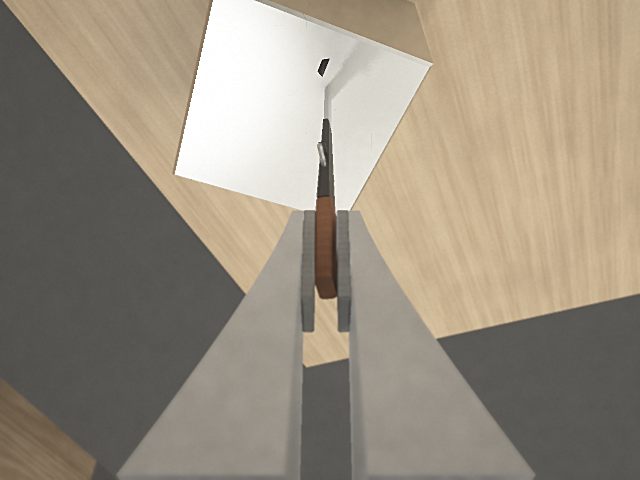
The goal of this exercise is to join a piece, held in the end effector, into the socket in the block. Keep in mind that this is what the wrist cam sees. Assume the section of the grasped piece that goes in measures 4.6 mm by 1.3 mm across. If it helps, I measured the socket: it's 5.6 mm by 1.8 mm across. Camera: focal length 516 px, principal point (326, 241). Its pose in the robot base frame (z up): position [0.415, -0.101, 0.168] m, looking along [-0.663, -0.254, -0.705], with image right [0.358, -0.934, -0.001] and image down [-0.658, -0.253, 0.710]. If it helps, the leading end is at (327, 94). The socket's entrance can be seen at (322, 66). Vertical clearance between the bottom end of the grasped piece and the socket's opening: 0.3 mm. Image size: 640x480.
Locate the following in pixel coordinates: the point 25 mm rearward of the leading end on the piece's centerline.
(327, 155)
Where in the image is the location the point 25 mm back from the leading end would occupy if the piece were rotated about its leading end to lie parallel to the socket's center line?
(328, 148)
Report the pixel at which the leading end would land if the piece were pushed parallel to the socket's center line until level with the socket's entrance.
(327, 93)
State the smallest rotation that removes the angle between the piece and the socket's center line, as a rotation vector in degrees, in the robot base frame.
[-1, 5, 0]
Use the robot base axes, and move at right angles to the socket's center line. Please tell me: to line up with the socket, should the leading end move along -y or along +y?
+y
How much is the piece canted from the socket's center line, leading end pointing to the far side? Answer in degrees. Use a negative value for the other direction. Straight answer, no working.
-5
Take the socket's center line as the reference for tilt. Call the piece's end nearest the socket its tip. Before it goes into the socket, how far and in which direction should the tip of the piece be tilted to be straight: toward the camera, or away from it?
5° away from the camera
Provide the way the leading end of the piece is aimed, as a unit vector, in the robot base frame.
[0.09, 0.03, -1.00]
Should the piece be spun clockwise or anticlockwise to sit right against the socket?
clockwise
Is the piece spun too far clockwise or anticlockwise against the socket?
anticlockwise
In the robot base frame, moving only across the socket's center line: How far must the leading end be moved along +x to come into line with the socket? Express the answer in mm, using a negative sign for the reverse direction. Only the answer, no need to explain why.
7
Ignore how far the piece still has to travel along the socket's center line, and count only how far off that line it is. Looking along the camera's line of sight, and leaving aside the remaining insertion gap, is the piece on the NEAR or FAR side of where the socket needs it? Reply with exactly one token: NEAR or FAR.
FAR
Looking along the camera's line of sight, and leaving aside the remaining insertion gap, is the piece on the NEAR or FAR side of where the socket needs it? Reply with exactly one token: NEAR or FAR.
FAR
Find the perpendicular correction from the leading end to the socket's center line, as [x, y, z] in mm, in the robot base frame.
[6.6, 3.9, 0.0]
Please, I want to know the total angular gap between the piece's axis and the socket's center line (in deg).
5
